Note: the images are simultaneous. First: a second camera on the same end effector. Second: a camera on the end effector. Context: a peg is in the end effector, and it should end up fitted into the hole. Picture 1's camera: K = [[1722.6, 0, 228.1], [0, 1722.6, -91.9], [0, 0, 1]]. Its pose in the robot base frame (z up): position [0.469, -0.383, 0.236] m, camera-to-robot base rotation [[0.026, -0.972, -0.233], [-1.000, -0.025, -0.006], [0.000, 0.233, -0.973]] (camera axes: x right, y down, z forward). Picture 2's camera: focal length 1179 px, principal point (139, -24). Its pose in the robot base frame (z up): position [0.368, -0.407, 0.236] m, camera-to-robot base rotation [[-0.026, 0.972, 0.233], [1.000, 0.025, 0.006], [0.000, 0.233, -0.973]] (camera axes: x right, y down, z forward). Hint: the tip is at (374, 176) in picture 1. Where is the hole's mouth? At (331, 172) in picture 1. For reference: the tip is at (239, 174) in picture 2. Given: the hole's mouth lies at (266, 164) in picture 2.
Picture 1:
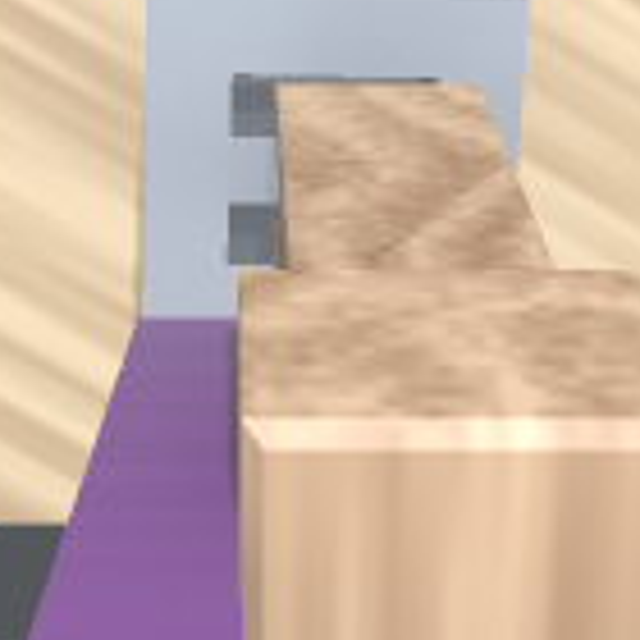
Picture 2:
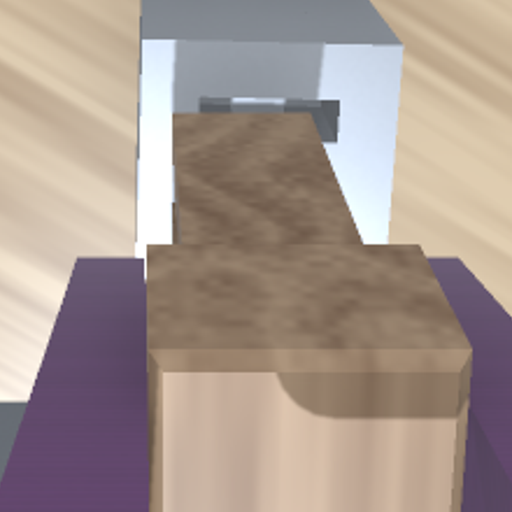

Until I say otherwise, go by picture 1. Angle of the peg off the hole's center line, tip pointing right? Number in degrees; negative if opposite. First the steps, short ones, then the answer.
Tip at (374, 176)
50 mm back along its center line: (461, 583)
If it were straight, that would be at (461, 583)
The difference has a component of 0.0 px left
At about 21.25 px/mm, that's 0.0 / 21.25 = 0.0 mm
Its rear end leans asin(0.0 / 50) = 0° that way
=> 0
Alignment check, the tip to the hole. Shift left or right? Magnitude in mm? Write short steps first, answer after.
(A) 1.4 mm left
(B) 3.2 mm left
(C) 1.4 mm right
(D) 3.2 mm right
Tip at (374, 176), hole at (331, 172)
Gap along the axis ≈ 1.8 mm
Pushed straight in, it lands at (372, 167)
Its miss has a component of 41.9 px right
Scale that way ≈ 13.1 px/mm
Offset = 41.9 / 13.1 = 3.2 mm
=> B
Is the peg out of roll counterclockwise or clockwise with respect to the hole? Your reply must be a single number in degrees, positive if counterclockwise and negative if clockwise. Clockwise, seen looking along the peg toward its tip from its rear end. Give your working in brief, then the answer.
Across its tip, its midline runs from (286, 176) to (462, 176)
Matched to the hole, that would run from (286, 174) to (462, 178)
So it's rolled about 1° counterclockwise
=> 1
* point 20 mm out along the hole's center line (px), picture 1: (348, 290)
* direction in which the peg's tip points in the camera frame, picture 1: [0.00, -0.23, 0.97]
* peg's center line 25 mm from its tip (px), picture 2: (262, 284)
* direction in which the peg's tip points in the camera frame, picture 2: [0.00, -0.23, 0.97]
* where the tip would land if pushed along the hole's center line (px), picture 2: (237, 168)
